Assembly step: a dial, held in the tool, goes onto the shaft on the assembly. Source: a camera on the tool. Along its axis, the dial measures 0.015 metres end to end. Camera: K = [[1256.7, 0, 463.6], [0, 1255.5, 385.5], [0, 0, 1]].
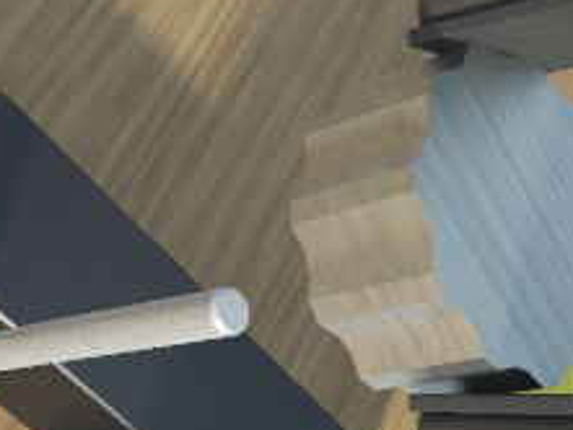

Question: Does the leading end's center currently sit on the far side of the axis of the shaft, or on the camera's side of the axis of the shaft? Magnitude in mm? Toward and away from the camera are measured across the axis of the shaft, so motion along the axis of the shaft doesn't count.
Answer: 0.0 mm

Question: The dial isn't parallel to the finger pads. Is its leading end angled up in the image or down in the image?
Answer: Down

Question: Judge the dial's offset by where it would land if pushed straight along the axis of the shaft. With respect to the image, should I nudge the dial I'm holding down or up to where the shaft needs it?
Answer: down

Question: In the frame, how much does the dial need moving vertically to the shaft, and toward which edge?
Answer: 3.6 mm, toward the bottom edge

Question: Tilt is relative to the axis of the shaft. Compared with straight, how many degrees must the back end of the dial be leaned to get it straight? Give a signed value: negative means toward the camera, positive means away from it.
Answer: -4°

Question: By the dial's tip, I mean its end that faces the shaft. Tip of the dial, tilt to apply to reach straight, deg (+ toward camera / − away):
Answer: -4°
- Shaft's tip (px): (233, 310)
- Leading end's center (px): (408, 244)
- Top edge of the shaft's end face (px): (229, 291)
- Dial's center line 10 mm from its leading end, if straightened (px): (483, 229)
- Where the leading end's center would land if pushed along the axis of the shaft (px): (226, 280)
